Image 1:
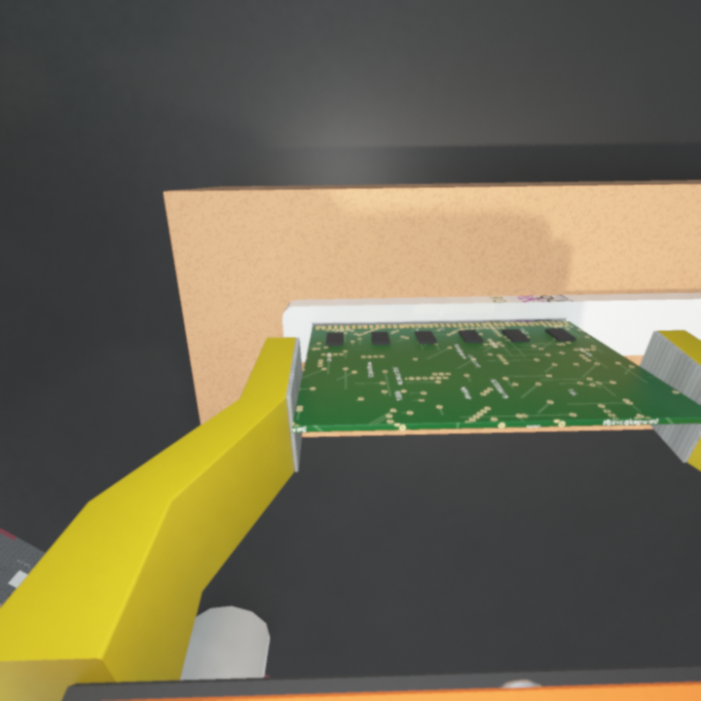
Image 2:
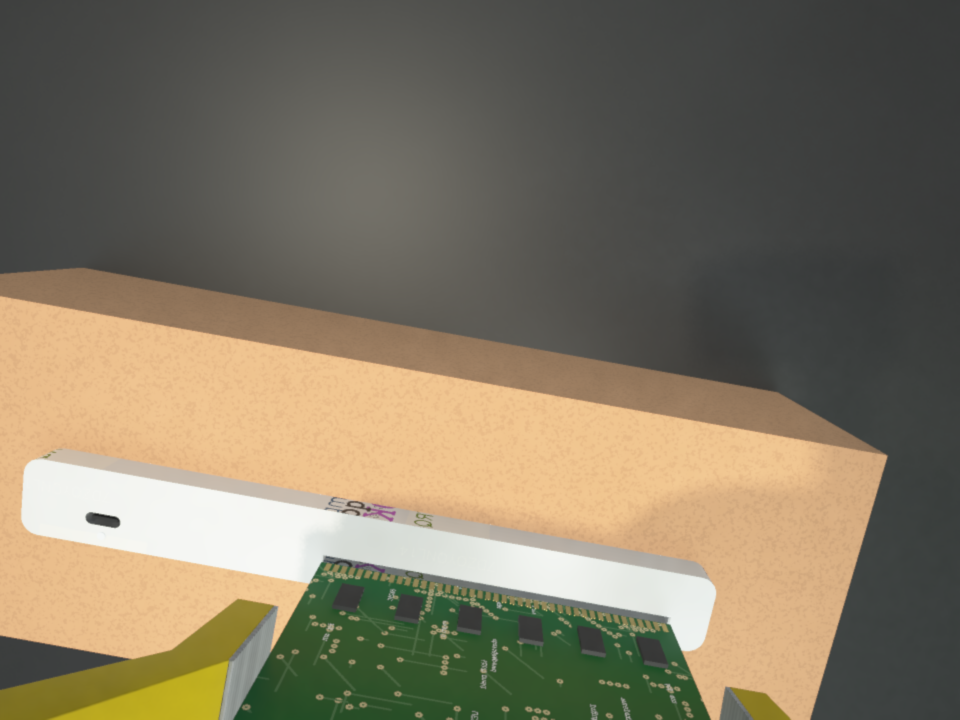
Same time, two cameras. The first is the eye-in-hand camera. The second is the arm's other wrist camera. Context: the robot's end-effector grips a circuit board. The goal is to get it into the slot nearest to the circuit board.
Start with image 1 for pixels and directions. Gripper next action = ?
It's lined up and straight, so guide it straight in.
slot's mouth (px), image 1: [440, 323]
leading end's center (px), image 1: [441, 325]
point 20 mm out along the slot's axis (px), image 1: [453, 344]
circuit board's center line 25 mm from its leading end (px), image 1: [459, 353]
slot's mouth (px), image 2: [495, 590]
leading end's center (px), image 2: [495, 595]
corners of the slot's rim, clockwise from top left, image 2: [329, 557], [662, 616], [660, 624], [328, 564]
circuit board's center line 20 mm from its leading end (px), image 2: [494, 642]
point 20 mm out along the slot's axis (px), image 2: [494, 636]
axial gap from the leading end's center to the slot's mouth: 2.3 mm
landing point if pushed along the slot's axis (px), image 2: [495, 590]
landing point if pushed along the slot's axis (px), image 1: [439, 323]

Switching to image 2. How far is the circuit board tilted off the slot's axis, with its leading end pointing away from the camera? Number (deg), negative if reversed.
0
